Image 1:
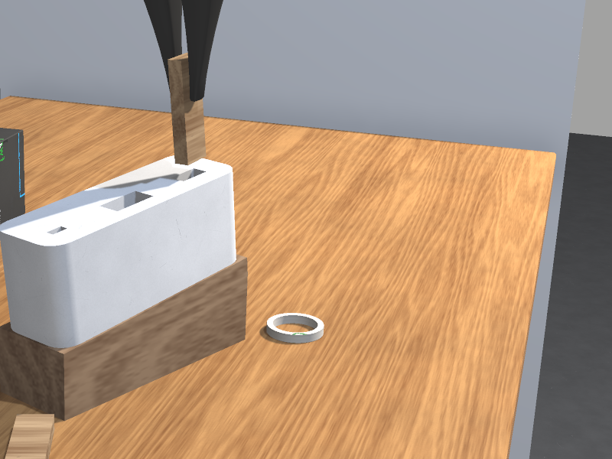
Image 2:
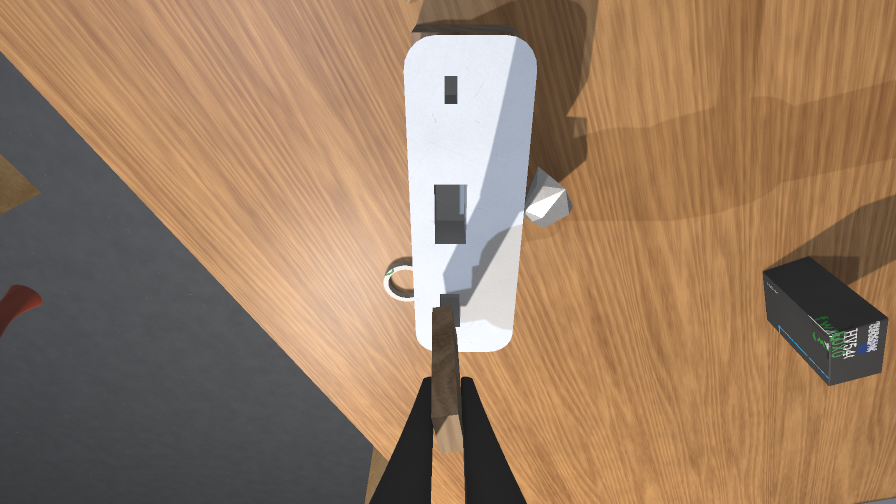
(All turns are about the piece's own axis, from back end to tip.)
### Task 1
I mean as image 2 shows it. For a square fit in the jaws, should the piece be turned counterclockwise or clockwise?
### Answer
clockwise
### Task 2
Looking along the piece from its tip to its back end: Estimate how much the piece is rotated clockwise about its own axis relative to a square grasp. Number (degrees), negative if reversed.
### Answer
8
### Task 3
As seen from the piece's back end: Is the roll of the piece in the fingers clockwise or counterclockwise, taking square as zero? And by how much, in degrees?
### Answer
counterclockwise, 8°
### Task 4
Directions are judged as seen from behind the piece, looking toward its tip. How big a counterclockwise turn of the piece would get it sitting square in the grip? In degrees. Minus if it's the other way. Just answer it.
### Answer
-8
